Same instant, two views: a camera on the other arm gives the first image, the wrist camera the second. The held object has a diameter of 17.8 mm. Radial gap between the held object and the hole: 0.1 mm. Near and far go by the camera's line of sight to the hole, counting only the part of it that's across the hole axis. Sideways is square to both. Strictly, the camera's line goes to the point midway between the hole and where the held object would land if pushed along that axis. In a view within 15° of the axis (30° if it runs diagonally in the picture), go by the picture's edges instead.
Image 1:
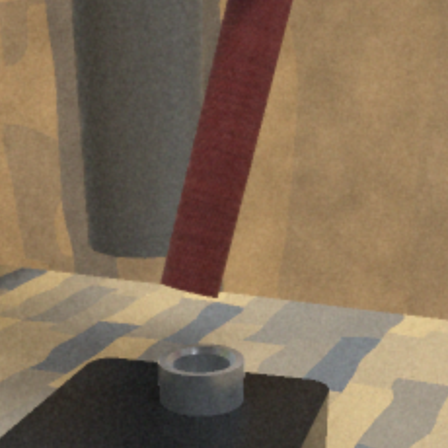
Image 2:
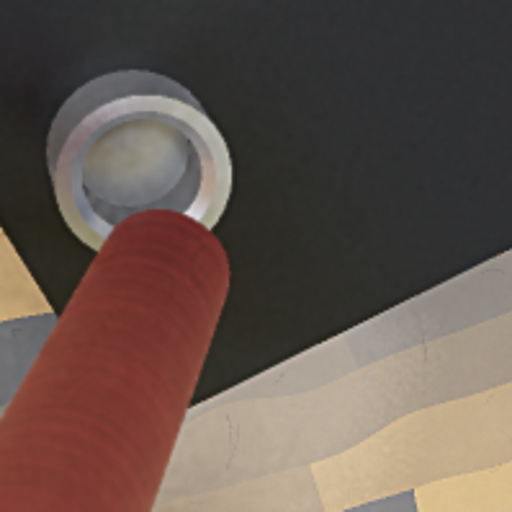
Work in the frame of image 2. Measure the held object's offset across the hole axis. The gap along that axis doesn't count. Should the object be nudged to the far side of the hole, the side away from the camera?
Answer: No

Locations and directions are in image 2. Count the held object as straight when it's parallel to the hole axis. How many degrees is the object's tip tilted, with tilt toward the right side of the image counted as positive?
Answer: 18°

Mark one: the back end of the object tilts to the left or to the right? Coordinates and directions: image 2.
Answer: left

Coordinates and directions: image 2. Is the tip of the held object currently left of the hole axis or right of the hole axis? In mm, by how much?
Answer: left, 2.4 mm

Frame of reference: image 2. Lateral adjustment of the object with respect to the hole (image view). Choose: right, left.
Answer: Right
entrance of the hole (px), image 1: [201, 359]
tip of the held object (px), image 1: [189, 290]
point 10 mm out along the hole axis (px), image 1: [200, 328]
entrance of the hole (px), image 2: [144, 180]
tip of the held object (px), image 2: [164, 271]
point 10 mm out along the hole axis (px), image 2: [155, 205]
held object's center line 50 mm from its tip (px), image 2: [74, 465]
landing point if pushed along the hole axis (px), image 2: [140, 213]
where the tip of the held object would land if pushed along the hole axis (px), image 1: [190, 354]

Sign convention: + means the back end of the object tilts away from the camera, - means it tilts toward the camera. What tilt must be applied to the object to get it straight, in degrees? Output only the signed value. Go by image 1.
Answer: -13

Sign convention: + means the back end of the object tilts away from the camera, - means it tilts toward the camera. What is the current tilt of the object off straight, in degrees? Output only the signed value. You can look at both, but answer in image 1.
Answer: +13

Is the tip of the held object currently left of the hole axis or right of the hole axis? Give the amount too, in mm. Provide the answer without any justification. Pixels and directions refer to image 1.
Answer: left, 3.2 mm
